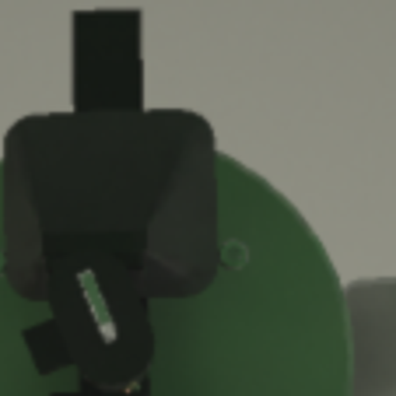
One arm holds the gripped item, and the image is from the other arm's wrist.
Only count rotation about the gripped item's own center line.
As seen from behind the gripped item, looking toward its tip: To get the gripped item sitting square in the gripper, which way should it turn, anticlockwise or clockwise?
Anticlockwise
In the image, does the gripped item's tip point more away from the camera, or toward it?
Toward
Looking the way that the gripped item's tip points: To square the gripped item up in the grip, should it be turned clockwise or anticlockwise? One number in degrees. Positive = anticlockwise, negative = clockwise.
21
